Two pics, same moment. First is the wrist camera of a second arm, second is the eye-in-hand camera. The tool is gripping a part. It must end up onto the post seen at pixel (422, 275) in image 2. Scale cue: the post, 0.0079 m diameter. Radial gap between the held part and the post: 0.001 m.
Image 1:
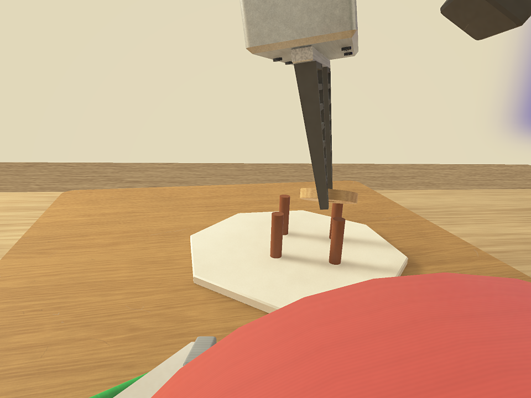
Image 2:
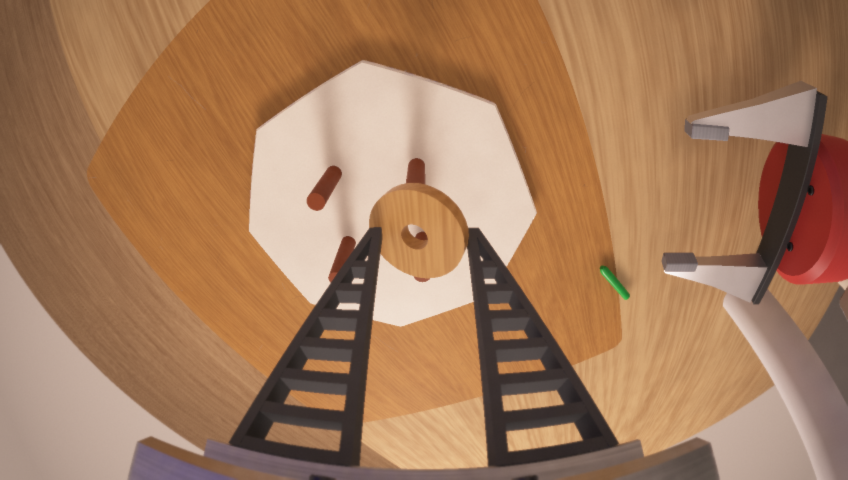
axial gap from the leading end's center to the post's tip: 12 mm
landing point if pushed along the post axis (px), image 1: (326, 219)
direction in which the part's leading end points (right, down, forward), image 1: [-0.10, 0.99, -0.04]
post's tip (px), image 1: (277, 213)
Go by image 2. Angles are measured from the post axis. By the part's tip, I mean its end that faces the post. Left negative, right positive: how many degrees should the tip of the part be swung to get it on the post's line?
-20.9°
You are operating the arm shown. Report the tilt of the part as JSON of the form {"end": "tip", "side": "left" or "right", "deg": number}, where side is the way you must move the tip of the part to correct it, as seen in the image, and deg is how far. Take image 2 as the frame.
{"end": "tip", "side": "left", "deg": 20.9}
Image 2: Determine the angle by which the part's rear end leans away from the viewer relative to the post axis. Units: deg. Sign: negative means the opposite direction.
+1.2
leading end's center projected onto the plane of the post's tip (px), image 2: (421, 212)
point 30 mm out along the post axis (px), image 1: (279, 168)
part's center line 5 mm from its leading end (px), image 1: (328, 193)
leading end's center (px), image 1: (328, 201)
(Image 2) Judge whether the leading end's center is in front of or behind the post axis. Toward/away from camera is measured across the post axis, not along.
in front
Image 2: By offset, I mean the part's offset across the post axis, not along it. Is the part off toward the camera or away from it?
toward
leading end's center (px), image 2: (420, 228)
